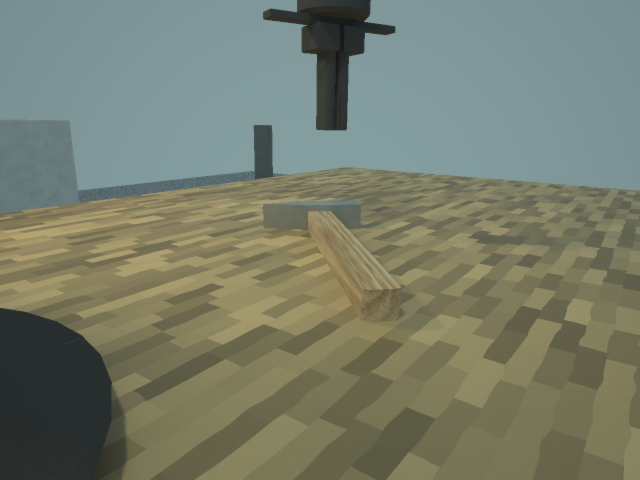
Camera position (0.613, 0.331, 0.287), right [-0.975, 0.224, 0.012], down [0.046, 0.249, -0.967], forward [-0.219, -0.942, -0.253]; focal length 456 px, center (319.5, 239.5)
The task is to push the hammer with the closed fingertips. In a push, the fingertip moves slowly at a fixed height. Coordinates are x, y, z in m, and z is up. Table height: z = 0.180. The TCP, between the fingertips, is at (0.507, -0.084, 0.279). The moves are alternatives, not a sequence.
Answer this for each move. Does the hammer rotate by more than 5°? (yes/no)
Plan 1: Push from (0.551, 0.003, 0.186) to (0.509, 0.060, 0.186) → yes
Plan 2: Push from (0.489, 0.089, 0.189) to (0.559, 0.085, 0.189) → yes
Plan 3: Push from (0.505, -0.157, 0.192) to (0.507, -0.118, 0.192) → no
